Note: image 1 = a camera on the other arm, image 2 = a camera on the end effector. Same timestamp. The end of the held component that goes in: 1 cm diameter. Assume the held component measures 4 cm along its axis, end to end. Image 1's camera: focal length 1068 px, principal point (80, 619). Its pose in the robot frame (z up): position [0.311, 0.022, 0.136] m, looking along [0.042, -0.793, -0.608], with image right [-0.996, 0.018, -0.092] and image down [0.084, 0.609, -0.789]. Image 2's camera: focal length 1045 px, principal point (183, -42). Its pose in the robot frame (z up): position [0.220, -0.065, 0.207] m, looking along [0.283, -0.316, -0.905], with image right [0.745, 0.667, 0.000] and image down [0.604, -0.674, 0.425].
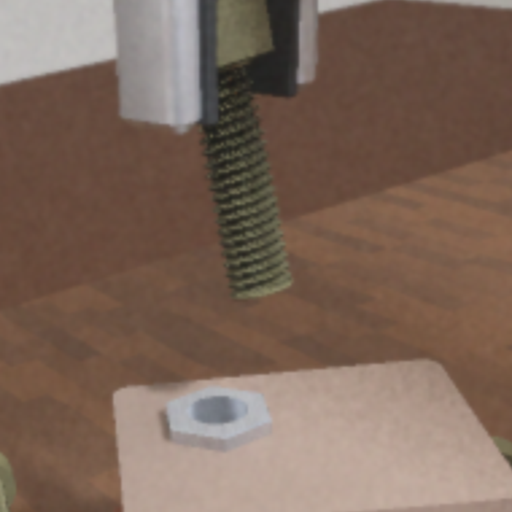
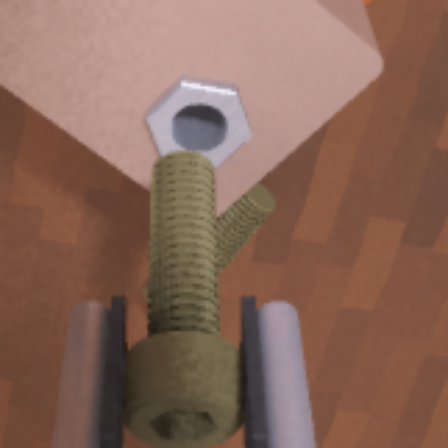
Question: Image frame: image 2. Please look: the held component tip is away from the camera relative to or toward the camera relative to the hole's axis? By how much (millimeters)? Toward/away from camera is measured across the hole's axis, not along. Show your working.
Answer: Image 2: tip at (183, 169), hole at (199, 128)
Image 1: tip at (261, 290), hole at (217, 409)
Let g be the gap along the axis, d the offset away from image 2's camera, and s the offset to the right in image 2
s ≈ -2.7 mm
In image 2 it looks 6.3 mm out along the axis: 0.56 g + 0.83 d + 0.01 s = 6.3
In image 1 it looks 17.6 mm out along the axis: 0.89 g + 0.3 d - 0.34 s = 17.6
Solving: g = 20.9 mm, d = -6.5 mm
Answer: toward, 6.5 mm
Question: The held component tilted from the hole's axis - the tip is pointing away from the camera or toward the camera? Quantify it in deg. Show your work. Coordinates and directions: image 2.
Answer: If it were straight, the held component would be seen about 37° from end-on
It's seen about 51° from end-on
Its rear end leans 51 - 37 = 14° away from the camera, so its tip points toward the camera
Answer: toward, 14°
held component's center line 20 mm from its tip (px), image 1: (235, 153)
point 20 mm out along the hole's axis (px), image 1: (216, 293)
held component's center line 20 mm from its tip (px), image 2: (183, 283)
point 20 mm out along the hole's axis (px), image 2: (200, 200)
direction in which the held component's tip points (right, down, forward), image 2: [0.00, -0.64, 0.77]
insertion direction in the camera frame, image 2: [0.00, -0.42, 0.91]
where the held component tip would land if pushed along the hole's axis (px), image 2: (183, 95)
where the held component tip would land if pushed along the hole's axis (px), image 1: (259, 414)
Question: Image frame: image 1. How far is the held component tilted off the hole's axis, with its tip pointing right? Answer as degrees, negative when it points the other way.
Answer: 11
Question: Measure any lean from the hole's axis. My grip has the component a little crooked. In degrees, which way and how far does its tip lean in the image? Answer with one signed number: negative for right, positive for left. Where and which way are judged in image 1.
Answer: -11°
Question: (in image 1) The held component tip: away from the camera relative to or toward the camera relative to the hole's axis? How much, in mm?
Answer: toward, 2.2 mm
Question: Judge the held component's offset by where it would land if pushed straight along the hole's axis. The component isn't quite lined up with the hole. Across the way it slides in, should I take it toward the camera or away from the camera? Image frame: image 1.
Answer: away
